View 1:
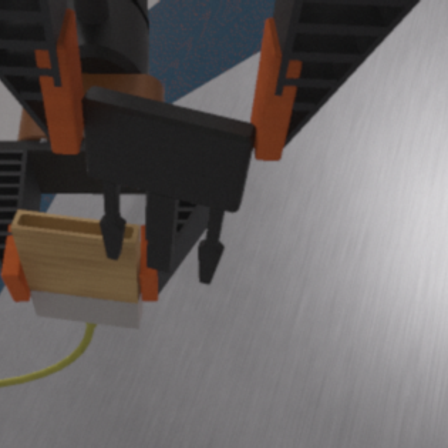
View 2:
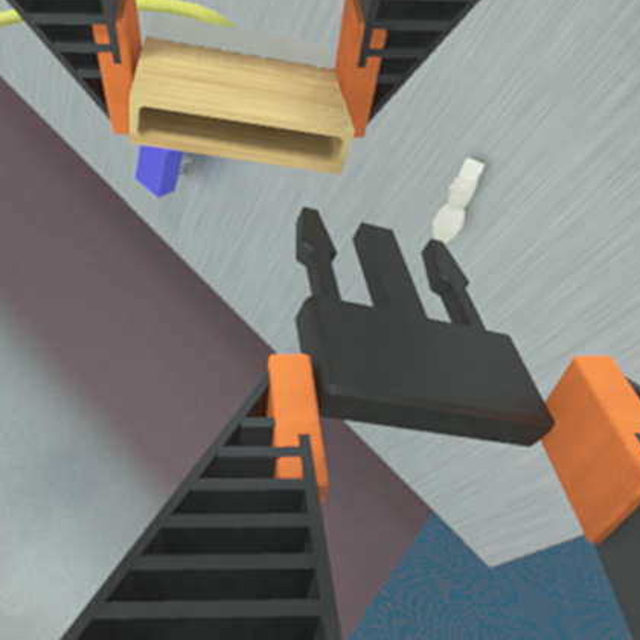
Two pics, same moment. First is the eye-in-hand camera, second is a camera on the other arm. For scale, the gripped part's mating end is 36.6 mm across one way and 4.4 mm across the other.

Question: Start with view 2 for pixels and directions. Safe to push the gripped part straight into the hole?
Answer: Not yet. Swing the gripped part's tail end 2° left, pivoting on its leading end. Roll it 8° counterclockwise, as seen from its tail end. Move the gripped part 21.2 mm left and 26.0 mm toward the camera. Then push it straight in.
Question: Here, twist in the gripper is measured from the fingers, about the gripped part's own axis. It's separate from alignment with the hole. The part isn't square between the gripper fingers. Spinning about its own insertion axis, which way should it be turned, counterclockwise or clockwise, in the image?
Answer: counterclockwise
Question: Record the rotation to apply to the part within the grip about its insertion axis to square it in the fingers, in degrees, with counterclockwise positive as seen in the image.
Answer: +16°
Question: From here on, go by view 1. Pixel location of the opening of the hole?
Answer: (75, 226)
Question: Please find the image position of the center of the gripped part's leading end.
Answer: (159, 266)
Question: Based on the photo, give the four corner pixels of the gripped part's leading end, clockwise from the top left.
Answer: (110, 248), (213, 275), (210, 285), (106, 258)
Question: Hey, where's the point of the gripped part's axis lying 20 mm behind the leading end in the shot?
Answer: (162, 214)
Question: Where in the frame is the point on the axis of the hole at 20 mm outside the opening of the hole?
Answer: (66, 172)
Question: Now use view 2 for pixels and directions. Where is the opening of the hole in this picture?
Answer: (241, 137)
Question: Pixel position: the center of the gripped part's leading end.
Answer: (371, 233)
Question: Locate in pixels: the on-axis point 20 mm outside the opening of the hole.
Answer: (243, 194)
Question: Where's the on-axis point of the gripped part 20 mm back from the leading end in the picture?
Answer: (394, 295)
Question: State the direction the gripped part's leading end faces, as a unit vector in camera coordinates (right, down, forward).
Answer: [-0.06, -0.75, 0.65]
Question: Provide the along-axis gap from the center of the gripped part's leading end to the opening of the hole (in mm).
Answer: 2.0
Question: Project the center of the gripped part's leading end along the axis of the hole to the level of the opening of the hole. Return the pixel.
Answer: (370, 227)
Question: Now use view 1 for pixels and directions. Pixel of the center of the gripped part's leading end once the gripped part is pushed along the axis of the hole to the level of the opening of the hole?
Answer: (159, 271)
